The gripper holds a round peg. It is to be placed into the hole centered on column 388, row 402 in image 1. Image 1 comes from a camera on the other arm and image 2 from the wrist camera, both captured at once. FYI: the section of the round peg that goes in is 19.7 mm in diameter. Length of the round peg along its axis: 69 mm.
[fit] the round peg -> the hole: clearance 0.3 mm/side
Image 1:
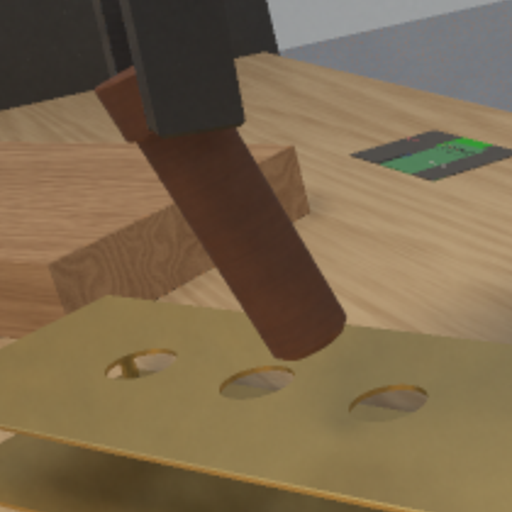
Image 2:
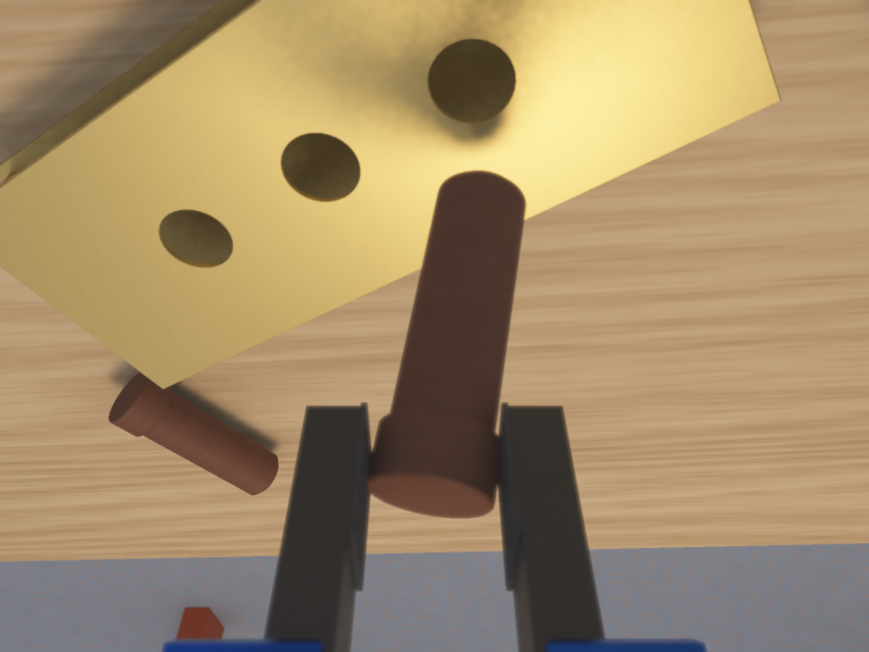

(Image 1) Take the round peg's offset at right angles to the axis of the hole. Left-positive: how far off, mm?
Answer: 14 mm
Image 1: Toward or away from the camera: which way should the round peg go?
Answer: Away from the camera
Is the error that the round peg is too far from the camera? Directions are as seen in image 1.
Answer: No
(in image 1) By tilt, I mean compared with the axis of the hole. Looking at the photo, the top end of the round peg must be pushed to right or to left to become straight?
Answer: right
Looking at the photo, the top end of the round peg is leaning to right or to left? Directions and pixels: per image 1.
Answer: left
